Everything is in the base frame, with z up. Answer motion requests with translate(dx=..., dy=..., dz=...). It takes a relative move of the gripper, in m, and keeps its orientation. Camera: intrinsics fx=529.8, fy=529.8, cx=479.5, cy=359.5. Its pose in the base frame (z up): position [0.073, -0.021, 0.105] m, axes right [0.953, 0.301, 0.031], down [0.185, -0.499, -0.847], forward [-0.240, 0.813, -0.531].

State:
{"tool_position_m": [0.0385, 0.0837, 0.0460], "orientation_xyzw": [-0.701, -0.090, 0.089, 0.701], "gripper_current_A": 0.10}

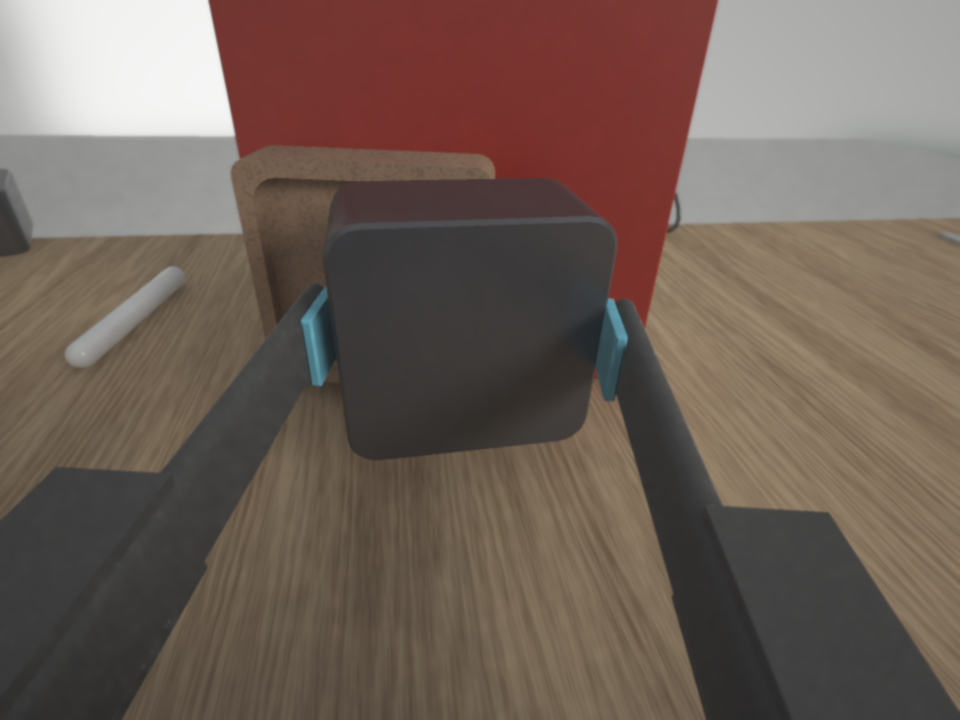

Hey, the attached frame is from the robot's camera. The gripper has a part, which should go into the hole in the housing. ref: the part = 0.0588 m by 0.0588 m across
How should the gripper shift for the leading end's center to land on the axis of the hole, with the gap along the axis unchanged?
translate(dx=-0.0245, dy=-0.0064, dz=-0.0048)
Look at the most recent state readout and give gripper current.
0.10 A
